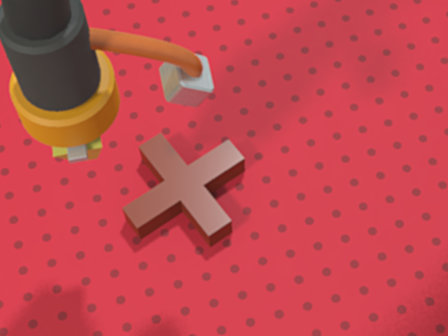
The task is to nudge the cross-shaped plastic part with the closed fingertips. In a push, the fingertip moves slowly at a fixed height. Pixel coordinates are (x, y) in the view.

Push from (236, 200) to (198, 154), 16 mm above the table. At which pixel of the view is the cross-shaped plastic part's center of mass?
(185, 189)

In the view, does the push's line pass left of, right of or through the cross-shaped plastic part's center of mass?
Right of it

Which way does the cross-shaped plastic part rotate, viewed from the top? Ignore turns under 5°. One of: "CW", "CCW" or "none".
CCW
